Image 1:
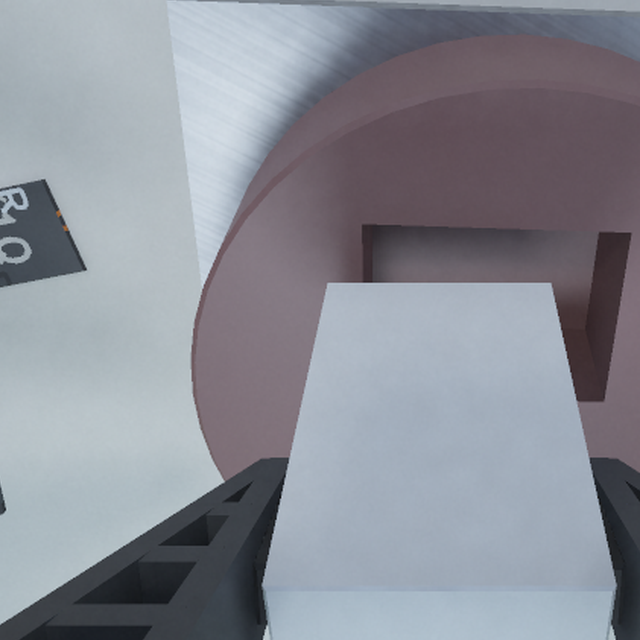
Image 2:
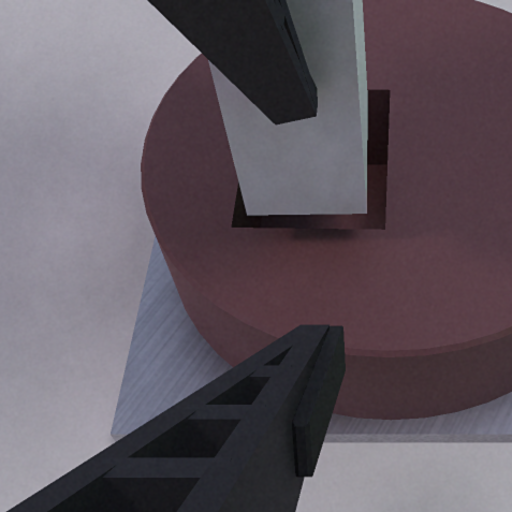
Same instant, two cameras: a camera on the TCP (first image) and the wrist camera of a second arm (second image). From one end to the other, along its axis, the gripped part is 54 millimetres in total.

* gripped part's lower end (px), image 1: (439, 348)
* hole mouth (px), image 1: (490, 318)
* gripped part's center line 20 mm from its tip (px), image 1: (439, 436)
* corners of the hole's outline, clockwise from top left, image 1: (361, 224), (631, 232), (604, 402), (364, 395)
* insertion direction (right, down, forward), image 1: [0.00, -0.57, 0.82]
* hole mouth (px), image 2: (315, 154)
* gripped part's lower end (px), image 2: (311, 152)
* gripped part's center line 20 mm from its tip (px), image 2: (298, 64)
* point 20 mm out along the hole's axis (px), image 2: (305, 71)
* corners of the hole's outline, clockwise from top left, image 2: (254, 86), (390, 89), (385, 229), (231, 227)
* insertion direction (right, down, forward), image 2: [-0.05, 0.56, 0.83]
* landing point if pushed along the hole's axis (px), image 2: (315, 182)
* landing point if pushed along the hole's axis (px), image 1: (439, 319)
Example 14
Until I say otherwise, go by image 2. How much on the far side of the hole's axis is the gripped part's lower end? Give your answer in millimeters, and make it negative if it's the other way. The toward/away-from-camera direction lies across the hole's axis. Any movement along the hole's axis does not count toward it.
-7.1
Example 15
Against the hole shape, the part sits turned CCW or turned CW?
CCW
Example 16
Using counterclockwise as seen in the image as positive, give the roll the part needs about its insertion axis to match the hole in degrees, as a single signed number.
-2
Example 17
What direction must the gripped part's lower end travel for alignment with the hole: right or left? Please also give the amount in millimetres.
0.8 mm right
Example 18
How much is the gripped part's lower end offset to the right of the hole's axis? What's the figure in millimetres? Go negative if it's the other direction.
-0.8
